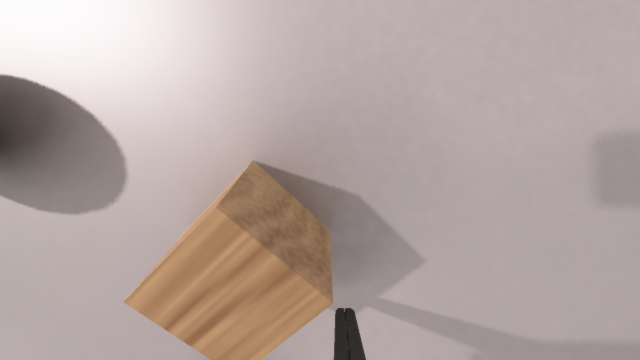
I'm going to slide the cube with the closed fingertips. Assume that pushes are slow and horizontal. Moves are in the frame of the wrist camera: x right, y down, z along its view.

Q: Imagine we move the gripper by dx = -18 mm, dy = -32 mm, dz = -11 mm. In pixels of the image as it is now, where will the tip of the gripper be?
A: (301, 242)

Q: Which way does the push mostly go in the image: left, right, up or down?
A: up

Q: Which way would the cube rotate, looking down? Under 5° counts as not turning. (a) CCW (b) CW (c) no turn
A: a

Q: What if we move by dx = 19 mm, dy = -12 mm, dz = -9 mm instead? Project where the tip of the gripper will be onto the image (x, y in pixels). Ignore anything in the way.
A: (393, 290)
